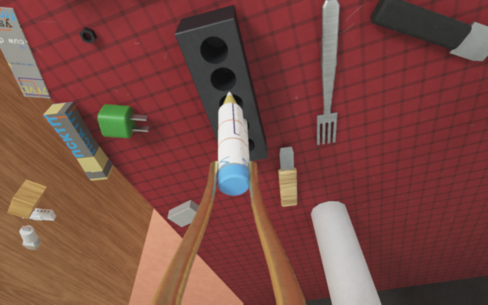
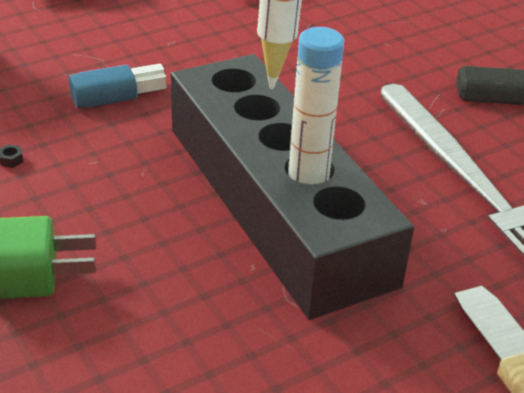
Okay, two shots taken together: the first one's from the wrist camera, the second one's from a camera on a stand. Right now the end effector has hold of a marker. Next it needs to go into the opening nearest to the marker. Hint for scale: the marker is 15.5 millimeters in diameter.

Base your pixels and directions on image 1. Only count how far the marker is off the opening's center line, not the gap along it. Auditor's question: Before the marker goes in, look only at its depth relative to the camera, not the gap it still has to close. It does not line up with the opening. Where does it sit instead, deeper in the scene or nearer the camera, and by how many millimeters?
Deeper in the scene, 4 mm
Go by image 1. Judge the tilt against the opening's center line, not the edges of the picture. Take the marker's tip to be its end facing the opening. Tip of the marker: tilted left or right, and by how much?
Left by 2°
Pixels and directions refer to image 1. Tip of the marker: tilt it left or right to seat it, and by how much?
Right by 2°
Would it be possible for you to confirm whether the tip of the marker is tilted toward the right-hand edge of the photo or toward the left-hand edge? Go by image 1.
It is tilted toward the left-hand edge.
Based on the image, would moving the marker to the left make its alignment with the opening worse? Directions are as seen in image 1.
No
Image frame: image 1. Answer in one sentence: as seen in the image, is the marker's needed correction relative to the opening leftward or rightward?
Its needed correction is leftward.
